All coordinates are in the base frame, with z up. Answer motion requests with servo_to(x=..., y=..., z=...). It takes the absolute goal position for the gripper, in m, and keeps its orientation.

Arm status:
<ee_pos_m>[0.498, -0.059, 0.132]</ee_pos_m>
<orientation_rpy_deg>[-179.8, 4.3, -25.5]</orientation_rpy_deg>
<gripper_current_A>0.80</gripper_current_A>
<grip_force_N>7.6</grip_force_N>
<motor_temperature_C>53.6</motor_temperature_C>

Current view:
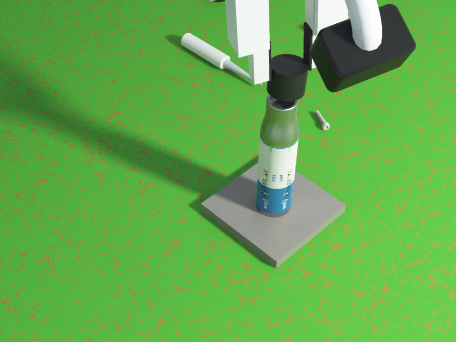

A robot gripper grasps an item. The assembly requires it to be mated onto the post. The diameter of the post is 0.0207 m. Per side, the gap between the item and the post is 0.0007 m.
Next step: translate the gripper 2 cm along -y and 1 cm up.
servo_to(x=0.498, y=-0.079, z=0.142)

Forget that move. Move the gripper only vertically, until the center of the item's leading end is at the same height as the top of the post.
servo_to(x=0.498, y=-0.059, z=0.124)
